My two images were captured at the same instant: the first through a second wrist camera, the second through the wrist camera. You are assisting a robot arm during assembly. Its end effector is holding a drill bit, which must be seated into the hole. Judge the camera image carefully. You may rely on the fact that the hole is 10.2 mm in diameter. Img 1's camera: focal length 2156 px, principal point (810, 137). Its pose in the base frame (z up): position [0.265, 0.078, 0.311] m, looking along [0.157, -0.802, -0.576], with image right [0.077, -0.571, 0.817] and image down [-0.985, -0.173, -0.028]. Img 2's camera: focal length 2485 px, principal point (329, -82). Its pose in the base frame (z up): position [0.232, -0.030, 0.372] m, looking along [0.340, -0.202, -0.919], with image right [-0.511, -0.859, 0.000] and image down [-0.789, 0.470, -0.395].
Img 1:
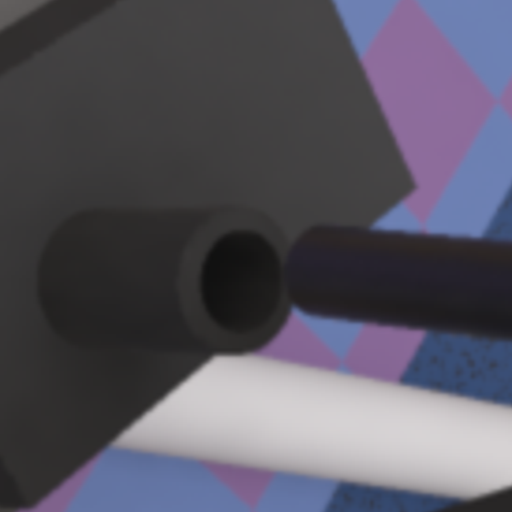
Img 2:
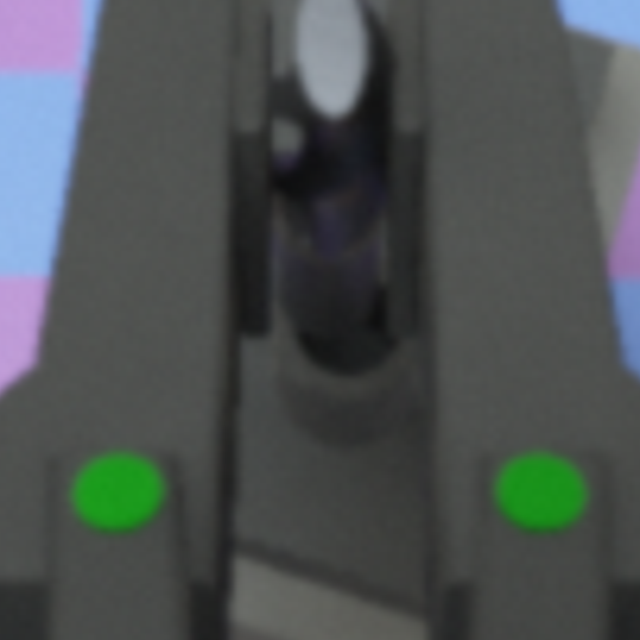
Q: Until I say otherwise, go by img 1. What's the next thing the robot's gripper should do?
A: Swing the drill bit's tail end 4 degrees up in the image and 2 degrees away from the camera, pivoting on its leading end. Shift the drill bit 1 mm down in the image and 2 mm away from the camera. Then push it straight in.
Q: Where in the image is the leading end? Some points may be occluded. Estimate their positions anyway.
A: (315, 270)
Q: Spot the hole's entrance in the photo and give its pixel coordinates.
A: (242, 281)
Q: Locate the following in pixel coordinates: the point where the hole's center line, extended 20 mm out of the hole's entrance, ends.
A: (387, 283)
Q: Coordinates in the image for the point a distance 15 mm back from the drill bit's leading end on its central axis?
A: (425, 281)
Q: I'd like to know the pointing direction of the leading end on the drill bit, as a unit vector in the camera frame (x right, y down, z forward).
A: [-0.79, -0.03, 0.61]
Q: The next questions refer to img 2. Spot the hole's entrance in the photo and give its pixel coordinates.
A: (348, 323)
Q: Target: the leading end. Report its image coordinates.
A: (326, 290)
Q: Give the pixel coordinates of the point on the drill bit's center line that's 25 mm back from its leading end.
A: (327, 233)
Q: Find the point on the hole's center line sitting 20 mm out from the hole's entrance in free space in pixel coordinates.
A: (349, 266)
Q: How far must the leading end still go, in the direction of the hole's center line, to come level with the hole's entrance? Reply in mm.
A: 12 mm
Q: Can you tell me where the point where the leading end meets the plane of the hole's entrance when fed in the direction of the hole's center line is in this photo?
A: (326, 323)
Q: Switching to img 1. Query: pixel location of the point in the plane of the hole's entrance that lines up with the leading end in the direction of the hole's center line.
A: (229, 269)
